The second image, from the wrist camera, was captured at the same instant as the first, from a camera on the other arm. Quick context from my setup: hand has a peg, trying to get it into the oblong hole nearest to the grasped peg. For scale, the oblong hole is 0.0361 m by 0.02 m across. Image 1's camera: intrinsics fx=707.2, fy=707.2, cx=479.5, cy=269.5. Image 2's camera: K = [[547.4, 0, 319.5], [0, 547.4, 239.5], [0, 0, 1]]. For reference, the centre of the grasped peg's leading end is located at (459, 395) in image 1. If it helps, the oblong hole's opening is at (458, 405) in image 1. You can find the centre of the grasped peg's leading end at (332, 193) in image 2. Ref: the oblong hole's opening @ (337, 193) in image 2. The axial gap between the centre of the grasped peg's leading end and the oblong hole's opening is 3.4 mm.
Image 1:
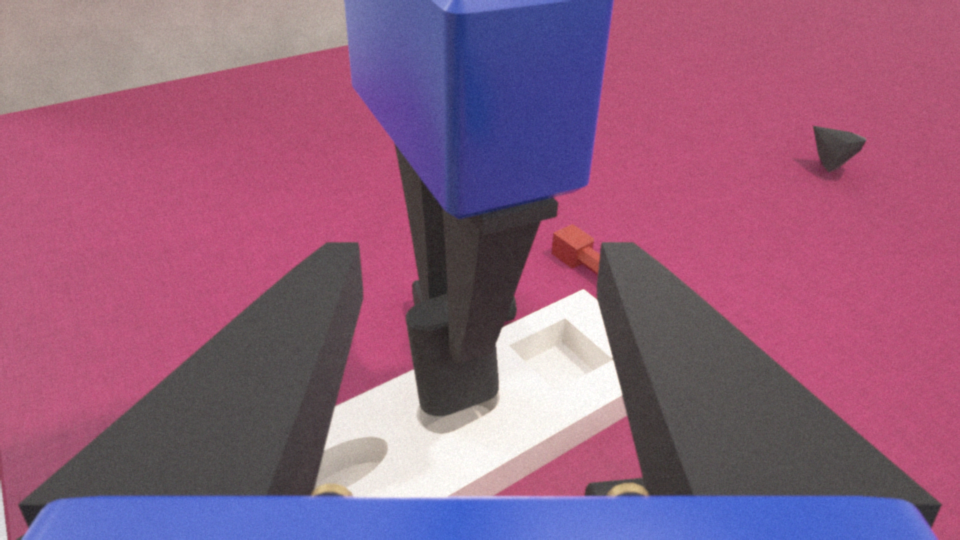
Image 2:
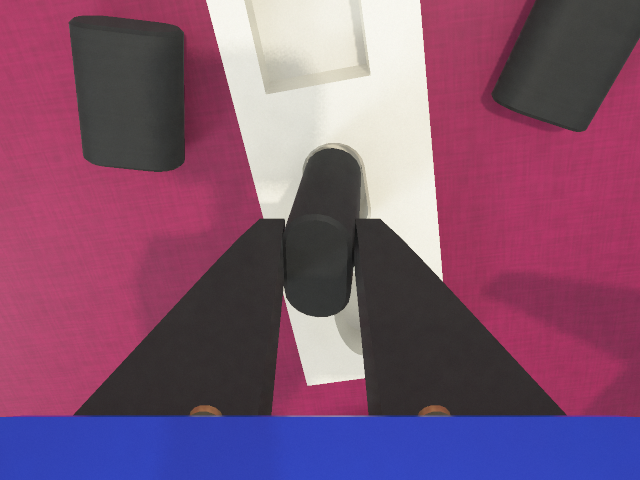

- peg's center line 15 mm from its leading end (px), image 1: (456, 368)
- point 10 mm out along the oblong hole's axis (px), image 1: (458, 388)
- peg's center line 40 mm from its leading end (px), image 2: (319, 257)
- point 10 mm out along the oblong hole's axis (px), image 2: (338, 205)
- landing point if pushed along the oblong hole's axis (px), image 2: (332, 189)
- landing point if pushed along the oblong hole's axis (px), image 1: (459, 401)
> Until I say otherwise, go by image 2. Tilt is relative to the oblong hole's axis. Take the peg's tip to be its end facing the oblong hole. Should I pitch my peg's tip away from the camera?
Yes.
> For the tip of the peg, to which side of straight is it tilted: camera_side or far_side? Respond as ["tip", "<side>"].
["tip", "camera_side"]
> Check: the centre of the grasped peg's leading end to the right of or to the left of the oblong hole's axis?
left
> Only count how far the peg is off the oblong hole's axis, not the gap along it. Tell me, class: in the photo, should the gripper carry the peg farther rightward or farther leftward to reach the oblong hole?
It should carry it farther rightward.
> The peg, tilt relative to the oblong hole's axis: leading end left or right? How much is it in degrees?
right, 7°
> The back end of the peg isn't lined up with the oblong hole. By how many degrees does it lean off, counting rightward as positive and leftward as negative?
-7°
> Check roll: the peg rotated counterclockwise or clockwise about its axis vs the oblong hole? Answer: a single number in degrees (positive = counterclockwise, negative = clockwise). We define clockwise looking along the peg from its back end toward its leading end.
-10
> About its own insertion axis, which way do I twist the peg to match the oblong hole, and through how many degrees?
Counterclockwise, through 10 degrees.
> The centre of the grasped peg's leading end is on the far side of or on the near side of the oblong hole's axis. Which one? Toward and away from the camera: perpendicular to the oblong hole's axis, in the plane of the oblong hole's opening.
near side
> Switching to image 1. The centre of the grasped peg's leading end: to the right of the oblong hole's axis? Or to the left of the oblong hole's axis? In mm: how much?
right, 0.5 mm
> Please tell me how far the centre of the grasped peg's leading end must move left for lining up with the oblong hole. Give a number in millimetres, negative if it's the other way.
0.5
